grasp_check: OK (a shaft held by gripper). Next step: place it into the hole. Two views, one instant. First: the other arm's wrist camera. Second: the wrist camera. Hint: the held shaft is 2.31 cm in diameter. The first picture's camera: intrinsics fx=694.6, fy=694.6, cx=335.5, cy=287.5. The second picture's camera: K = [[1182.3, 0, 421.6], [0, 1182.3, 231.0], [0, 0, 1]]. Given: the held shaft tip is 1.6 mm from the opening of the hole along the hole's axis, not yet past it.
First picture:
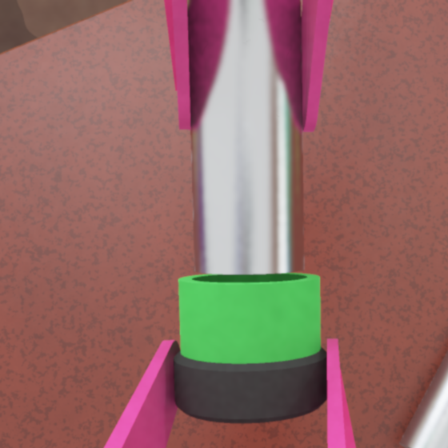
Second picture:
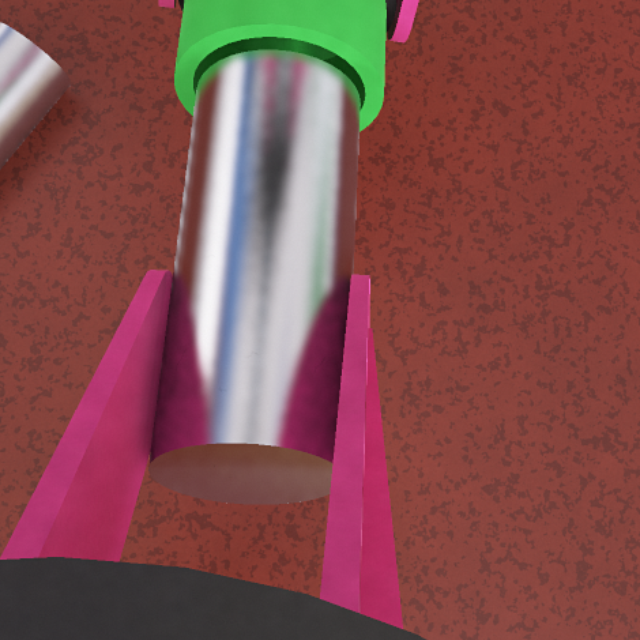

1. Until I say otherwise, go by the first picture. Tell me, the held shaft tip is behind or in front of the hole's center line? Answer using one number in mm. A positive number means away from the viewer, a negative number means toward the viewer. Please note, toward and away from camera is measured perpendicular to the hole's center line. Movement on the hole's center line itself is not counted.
0.0

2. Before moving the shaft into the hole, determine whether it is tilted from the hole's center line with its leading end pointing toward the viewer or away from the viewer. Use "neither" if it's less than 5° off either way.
neither

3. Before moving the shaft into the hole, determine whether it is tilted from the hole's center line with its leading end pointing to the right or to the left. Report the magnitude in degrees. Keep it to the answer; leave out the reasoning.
0°

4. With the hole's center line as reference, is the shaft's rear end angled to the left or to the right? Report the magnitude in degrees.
0°
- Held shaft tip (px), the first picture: (249, 269)
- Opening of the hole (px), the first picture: (250, 277)
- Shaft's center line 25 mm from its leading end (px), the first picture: (247, 150)
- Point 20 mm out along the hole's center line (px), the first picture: (248, 182)
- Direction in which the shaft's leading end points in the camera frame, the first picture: [0.01, 0.99, 0.10]
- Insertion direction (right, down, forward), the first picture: [0.01, 0.99, 0.10]
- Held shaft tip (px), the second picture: (278, 100)
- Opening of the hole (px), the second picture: (279, 91)
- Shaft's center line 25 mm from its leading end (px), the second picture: (265, 256)
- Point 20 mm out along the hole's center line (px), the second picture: (269, 212)
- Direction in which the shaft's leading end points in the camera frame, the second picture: [0.01, -0.87, 0.50]
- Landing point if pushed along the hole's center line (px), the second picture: (279, 91)
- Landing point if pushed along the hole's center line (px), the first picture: (250, 277)
